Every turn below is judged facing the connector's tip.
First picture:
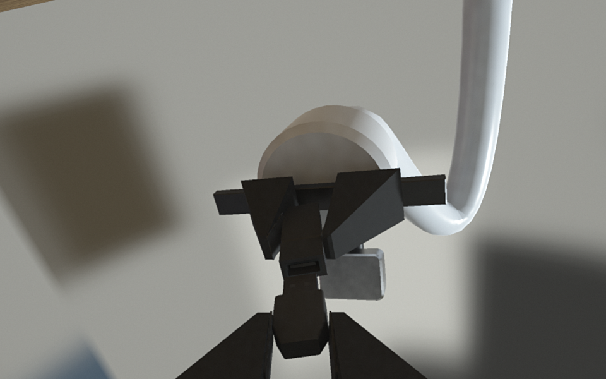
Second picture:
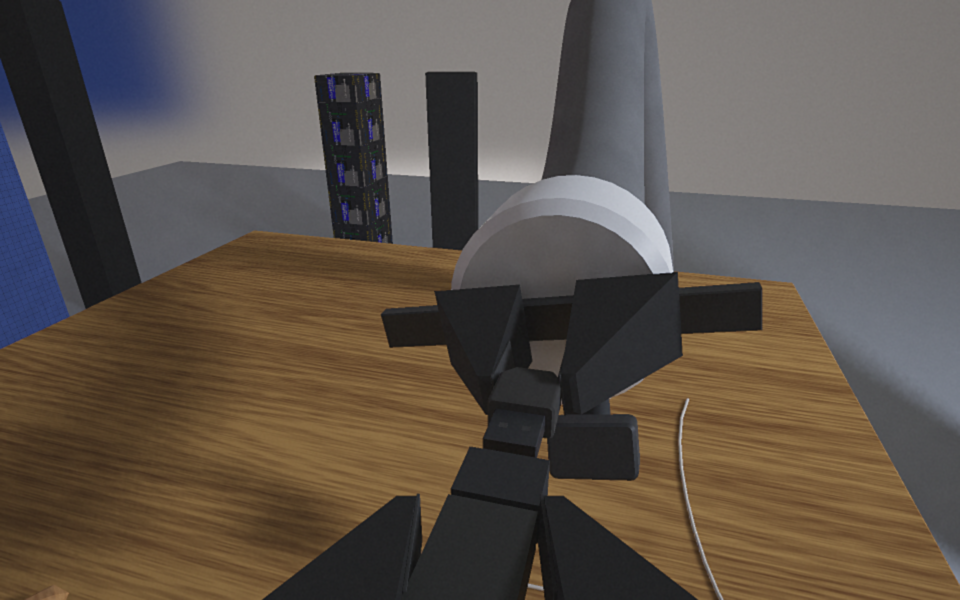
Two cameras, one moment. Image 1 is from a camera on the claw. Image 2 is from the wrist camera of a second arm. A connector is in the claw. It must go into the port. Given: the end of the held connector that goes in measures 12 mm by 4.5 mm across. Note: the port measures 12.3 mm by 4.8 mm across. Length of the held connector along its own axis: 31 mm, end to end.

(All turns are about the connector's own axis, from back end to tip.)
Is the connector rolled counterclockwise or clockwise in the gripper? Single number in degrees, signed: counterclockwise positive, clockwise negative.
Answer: -10.1
